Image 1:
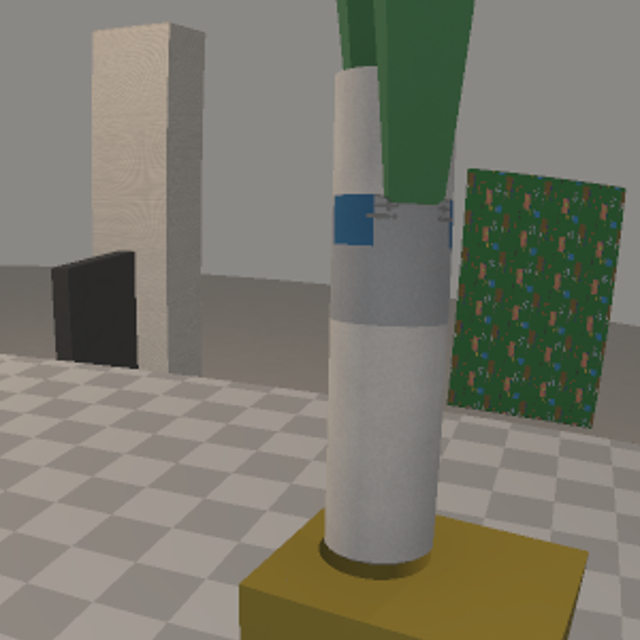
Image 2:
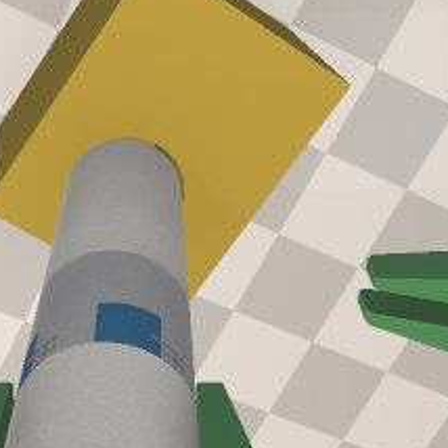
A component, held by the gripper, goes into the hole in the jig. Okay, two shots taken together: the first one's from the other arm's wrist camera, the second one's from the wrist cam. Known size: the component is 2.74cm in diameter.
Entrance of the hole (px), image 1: (375, 550)
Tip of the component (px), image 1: (378, 543)
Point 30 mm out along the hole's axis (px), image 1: (384, 439)
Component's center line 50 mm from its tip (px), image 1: (388, 345)
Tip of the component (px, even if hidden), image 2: (124, 191)
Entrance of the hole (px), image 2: (126, 192)
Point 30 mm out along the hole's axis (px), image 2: (136, 249)
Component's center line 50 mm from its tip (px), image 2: (115, 300)
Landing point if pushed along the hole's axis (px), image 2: (123, 188)
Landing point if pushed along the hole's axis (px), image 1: (378, 548)
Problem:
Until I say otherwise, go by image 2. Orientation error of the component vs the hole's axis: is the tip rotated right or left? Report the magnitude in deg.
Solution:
Right, 6°
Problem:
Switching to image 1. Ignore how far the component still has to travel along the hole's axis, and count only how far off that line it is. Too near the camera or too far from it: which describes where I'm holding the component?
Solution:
Too far from it.
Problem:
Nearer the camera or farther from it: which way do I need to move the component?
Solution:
Nearer the camera.
